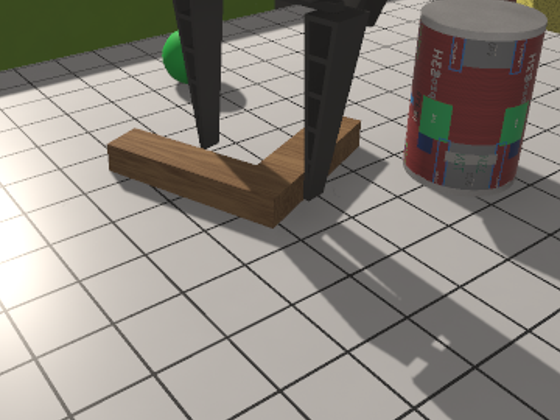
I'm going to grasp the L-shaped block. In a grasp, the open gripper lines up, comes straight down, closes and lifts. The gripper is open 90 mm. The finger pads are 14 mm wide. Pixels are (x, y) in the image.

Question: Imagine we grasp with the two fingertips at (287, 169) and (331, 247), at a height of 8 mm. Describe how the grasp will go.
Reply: A finger hits the L-shaped block on the way in.
